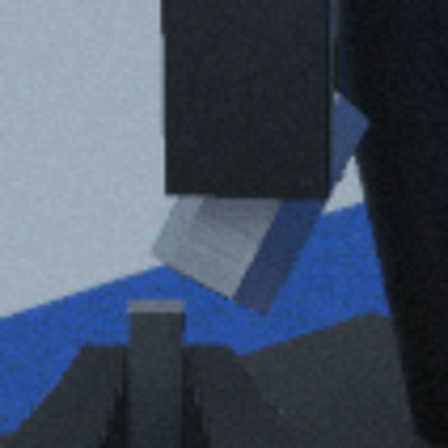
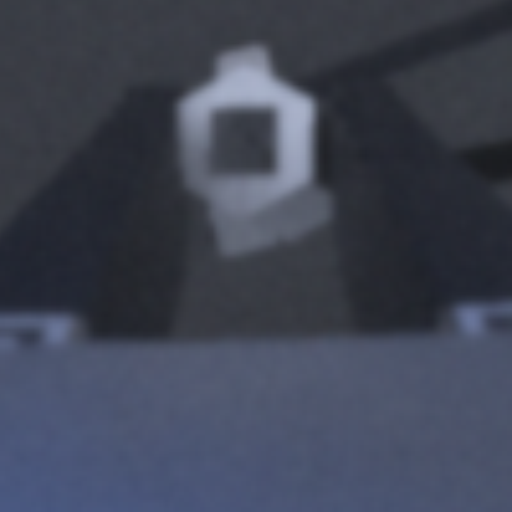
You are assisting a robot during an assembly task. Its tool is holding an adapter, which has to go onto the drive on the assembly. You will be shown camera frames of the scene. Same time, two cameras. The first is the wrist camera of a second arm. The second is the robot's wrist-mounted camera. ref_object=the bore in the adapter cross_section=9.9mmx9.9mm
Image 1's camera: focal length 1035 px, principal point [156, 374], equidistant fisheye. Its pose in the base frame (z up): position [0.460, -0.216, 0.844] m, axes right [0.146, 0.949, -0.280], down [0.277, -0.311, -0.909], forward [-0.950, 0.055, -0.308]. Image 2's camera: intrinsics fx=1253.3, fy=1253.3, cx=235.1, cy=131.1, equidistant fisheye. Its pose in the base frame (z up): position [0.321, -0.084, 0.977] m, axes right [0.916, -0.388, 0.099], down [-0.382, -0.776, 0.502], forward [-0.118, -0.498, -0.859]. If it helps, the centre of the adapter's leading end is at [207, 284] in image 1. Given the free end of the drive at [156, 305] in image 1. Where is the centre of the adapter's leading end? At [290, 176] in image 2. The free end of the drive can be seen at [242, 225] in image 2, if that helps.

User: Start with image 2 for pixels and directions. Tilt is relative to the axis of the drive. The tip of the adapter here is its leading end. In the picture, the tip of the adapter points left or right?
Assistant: right
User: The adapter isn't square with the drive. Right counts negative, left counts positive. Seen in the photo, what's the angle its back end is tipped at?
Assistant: 11°
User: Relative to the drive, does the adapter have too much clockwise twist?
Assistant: Yes.
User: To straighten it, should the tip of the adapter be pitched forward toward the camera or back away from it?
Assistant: The tip should be pitched forward toward the camera.
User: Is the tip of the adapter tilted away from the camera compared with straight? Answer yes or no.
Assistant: yes
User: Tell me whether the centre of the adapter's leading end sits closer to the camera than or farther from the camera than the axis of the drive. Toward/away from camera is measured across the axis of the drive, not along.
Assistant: closer
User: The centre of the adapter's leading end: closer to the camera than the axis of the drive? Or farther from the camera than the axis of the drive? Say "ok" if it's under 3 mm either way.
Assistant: closer
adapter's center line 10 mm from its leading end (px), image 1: [236, 228]
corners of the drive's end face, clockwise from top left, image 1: [129, 299], [183, 299], [185, 312], [127, 312]
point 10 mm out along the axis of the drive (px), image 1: [156, 247]
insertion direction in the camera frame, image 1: [0.00, 0.96, 0.28]
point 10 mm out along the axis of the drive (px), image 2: [242, 245]
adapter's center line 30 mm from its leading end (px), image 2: [251, 147]
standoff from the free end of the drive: 6 mm
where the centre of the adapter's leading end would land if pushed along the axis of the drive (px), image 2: [289, 166]
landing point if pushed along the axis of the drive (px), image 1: [206, 320]
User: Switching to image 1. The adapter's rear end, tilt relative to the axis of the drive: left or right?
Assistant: right
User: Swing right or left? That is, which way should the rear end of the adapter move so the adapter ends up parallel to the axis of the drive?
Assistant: left
